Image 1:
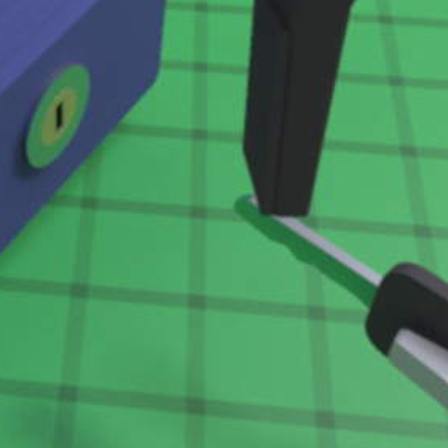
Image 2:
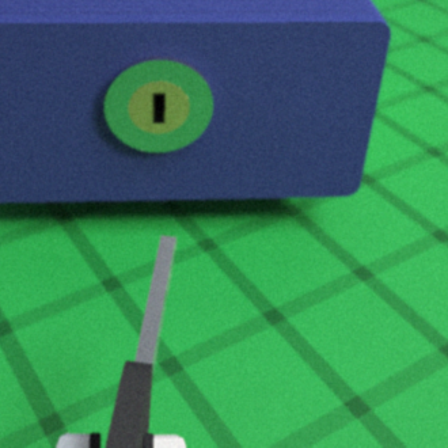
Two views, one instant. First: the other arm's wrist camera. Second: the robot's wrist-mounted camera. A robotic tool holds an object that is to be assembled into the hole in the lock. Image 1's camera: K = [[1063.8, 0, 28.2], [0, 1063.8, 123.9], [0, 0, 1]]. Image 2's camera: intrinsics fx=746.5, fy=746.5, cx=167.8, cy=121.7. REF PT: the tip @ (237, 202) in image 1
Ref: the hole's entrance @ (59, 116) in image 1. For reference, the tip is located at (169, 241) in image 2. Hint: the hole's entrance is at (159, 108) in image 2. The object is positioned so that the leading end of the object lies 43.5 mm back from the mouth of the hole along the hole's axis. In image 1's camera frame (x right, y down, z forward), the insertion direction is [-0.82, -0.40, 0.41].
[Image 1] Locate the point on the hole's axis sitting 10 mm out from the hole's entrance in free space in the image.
(97, 135)
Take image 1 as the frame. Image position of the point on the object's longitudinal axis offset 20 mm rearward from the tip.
(320, 257)
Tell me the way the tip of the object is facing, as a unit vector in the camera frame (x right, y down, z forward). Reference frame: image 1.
[-0.70, -0.50, 0.51]
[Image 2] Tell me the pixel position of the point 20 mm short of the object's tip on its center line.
(152, 329)
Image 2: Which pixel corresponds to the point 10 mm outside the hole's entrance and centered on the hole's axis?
(160, 133)
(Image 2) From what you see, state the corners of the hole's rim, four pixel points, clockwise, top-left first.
(152, 92), (165, 92), (165, 123), (152, 123)
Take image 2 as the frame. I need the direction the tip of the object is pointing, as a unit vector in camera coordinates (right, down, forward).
[0.13, -0.54, 0.83]
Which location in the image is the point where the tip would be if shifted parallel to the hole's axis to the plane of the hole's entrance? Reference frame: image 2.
(159, 108)
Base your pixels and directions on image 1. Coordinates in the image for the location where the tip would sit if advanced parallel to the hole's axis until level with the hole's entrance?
(59, 116)
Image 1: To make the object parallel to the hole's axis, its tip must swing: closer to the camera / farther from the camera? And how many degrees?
6.9 degrees closer
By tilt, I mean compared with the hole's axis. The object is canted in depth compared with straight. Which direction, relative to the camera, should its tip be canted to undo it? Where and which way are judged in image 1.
Toward the camera
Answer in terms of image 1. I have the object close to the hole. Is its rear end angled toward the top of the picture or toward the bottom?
Bottom
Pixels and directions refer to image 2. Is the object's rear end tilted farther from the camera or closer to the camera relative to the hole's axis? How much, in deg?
0.9 degrees closer
